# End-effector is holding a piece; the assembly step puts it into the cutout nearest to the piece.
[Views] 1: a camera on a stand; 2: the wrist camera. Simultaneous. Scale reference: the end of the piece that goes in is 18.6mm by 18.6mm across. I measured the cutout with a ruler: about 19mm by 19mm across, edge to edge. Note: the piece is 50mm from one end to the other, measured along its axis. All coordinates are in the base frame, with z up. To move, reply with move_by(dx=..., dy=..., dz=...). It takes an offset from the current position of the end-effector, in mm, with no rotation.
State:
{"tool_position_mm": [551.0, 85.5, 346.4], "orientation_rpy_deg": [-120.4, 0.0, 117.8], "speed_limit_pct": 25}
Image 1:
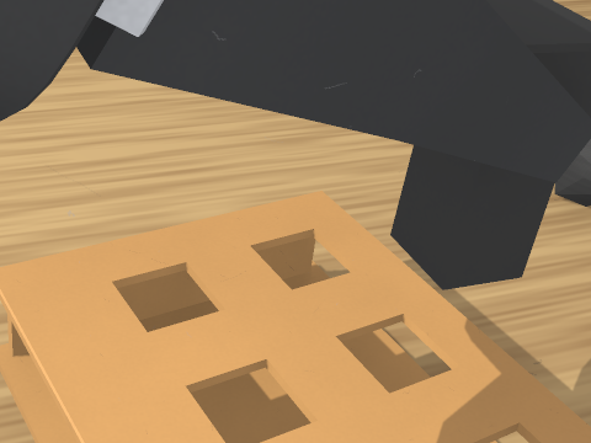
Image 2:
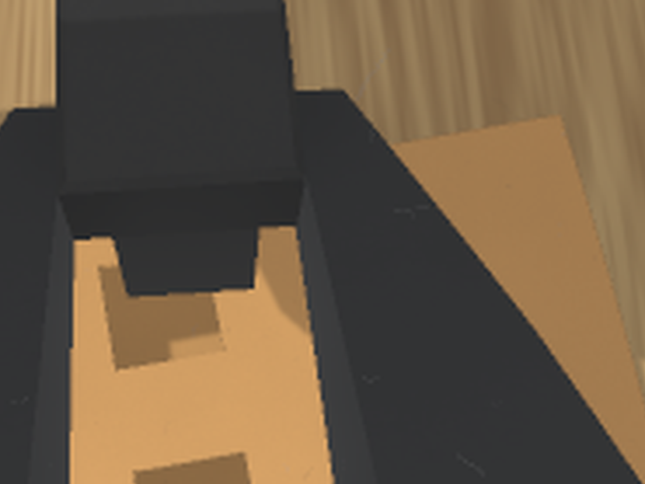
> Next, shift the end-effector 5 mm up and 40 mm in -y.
move_by(dx=0.0, dy=-40.0, dz=5.0)

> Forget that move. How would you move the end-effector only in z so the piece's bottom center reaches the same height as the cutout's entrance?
move_by(dx=0.0, dy=0.0, dz=-27.4)

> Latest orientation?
[-120.4, 0.0, 117.8]
